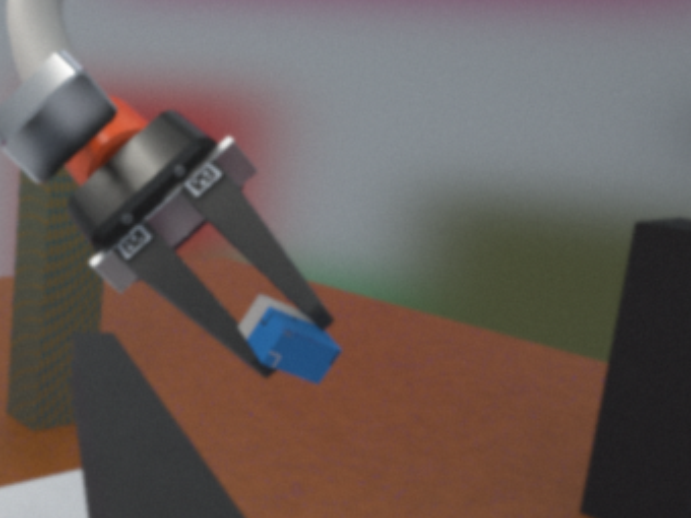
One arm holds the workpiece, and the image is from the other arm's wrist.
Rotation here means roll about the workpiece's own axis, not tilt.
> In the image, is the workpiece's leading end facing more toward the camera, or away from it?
Toward
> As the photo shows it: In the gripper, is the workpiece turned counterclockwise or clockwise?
Counterclockwise
